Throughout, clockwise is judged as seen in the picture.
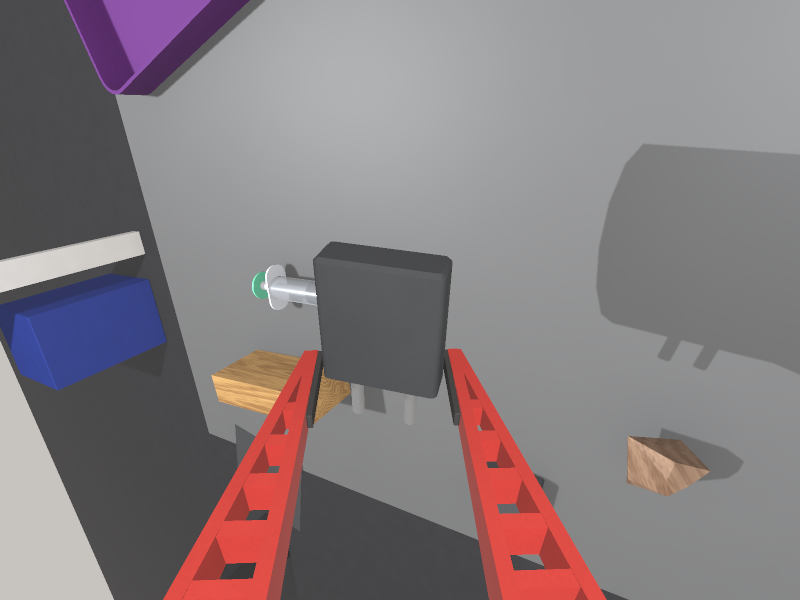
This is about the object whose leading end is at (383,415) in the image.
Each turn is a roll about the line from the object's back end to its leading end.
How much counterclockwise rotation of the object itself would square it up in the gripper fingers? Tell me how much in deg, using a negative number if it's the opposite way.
17
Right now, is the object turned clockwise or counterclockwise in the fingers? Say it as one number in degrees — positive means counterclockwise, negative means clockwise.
-17
